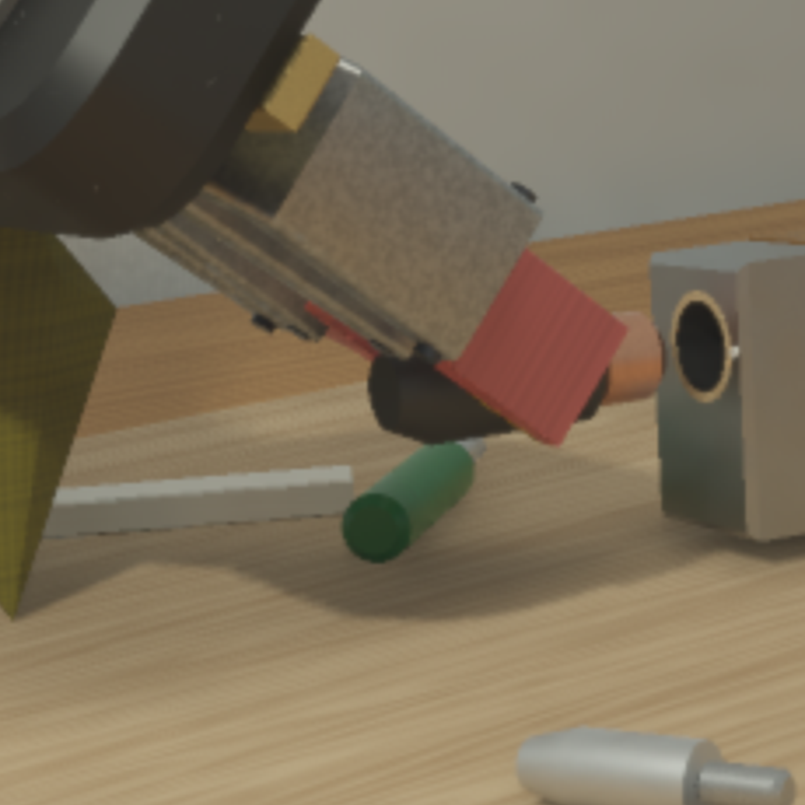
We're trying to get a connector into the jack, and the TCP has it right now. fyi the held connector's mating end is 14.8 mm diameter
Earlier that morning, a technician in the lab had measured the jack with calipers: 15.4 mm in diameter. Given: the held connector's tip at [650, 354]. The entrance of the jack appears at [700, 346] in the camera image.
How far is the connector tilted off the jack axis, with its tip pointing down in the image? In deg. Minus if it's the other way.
0
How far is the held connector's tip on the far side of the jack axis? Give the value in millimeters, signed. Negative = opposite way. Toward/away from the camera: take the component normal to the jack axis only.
5
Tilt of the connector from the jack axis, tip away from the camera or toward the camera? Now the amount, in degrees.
0°
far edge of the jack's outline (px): [676, 350]
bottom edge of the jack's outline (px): [706, 392]
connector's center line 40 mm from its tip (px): [435, 385]
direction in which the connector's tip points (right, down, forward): [0.93, -0.17, 0.34]
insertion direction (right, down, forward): [0.93, -0.17, 0.34]
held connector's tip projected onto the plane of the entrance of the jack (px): [685, 348]
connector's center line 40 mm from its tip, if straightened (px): [435, 385]
